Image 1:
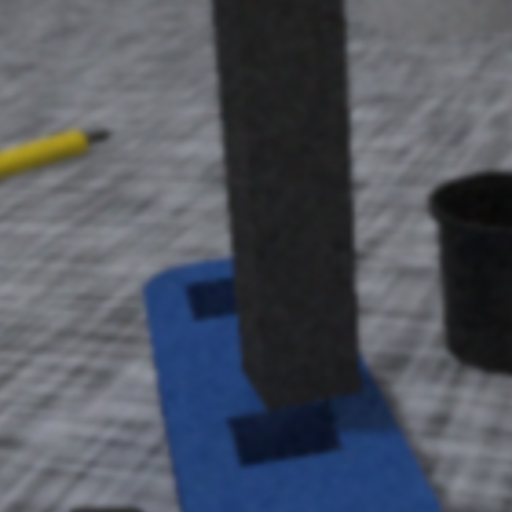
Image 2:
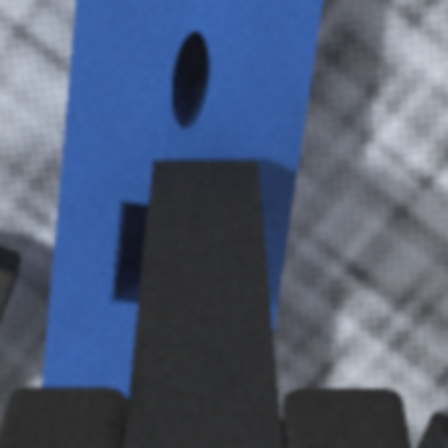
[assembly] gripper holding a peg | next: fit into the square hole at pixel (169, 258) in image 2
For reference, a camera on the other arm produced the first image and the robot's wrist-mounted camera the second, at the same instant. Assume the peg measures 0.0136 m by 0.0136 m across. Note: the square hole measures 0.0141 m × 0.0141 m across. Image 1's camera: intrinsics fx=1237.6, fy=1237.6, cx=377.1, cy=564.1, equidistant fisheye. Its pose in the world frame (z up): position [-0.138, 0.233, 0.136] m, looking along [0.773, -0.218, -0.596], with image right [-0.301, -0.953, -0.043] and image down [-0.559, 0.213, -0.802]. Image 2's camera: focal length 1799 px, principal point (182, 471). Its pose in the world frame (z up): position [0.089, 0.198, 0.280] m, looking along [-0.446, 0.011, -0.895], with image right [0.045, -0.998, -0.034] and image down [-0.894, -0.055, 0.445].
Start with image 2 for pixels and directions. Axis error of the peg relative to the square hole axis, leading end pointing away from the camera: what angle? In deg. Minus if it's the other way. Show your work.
If it were straight, the peg would be seen about 18° from end-on
It's seen about 17° from end-on
Its rear end leans 18 - 17 = 1° towards the camera, so its leading end points away from the camera
Final answer: 1
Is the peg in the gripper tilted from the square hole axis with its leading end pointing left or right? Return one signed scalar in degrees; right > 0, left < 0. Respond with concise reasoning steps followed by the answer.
Leading end at (205, 210)
50 mm back along its center line: (204, 351)
If it were straight, that would be at (195, 358)
The difference has a component of 8.8 px right
At about 9.39 px/mm, that's 8.8 / 9.39 = 0.9 mm
Its rear end leans asin(0.9 / 50) = 1° that way, so its leading end points left
Final answer: -1
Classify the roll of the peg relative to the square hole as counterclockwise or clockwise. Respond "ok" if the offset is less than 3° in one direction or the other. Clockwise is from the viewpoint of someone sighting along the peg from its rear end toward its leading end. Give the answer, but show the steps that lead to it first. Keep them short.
Across its leading end, its midline runs from (153, 211) to (257, 210)
Matched to the square hole, that would run from (154, 204) to (257, 216)
So it's rolled about 7° counterclockwise
Final answer: counterclockwise
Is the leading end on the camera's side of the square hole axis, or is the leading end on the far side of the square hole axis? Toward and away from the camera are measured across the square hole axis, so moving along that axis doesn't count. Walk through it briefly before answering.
Image 2: leading end at (205, 210), square hole at (169, 258)
Image 1: leading end at (300, 381), square hole at (284, 431)
Let g be the gap along the axis, d the offset away from image 2's camera, and s the offset to the right in image 2
s ≈ 4.2 mm
In image 2 it looks -6.8 mm out along the axis: 0.34 g + 0.94 d - 0.02 s = -6.8
In image 1 it looks 6.9 mm out along the axis: 0.86 g - 0.5 d + 0.07 s = 6.9
Solving: g = 2.9 mm, d = -8.2 mm
Final answer: camera's side
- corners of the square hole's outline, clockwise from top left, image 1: (227, 415), (324, 400), (345, 448), (241, 466)
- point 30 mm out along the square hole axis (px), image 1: (265, 228)
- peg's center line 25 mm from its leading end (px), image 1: (289, 216)
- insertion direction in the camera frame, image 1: [0.04, 0.80, 0.60]
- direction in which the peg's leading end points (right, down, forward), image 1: [0.03, 0.82, 0.58]
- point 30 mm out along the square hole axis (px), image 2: (159, 343)
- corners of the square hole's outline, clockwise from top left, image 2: (122, 202), (227, 215), (214, 313), (112, 301)
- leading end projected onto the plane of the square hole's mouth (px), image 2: (206, 203)
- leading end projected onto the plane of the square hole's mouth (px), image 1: (301, 399)
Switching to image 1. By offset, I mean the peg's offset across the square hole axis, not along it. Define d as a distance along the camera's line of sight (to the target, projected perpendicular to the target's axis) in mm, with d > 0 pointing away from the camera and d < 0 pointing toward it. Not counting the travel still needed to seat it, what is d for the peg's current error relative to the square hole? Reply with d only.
8.7
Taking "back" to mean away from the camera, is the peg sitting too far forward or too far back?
too far back
